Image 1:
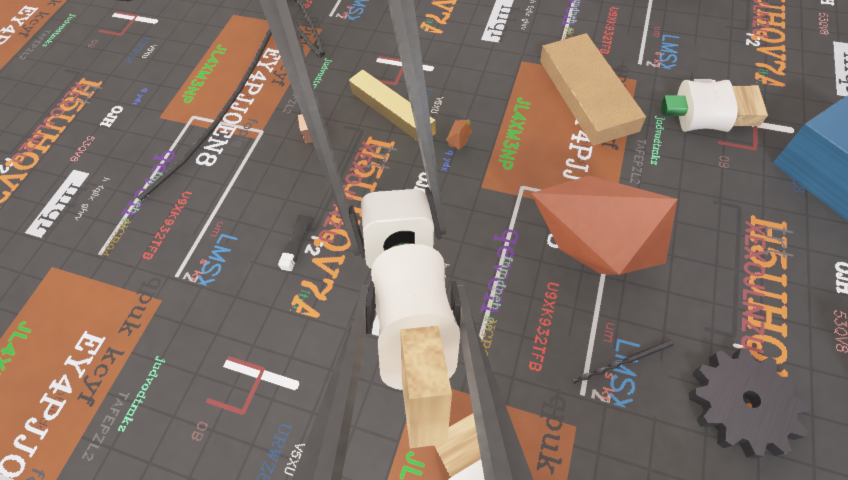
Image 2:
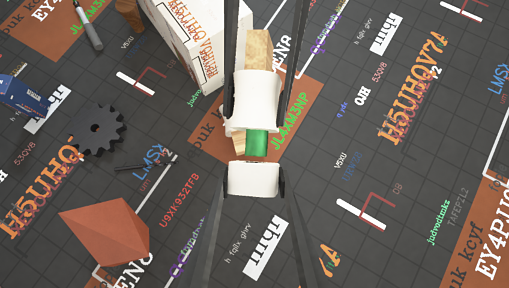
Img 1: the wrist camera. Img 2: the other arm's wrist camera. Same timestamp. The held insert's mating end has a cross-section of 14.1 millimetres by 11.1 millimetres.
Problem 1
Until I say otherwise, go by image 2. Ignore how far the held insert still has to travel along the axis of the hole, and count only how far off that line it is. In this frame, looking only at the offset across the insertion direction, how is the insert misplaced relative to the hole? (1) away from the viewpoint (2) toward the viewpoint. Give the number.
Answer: 1
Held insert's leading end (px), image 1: (403, 256)
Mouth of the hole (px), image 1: (403, 245)
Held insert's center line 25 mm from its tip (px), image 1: (412, 311)
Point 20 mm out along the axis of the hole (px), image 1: (410, 287)
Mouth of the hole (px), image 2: (252, 162)
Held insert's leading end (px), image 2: (253, 155)
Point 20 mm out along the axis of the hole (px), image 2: (254, 124)
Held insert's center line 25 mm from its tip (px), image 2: (256, 109)
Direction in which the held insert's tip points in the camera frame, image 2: [-0.06, 1.00, -0.02]
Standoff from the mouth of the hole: 3.4 mm
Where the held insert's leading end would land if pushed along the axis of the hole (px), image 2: (253, 162)
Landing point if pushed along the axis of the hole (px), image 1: (402, 250)
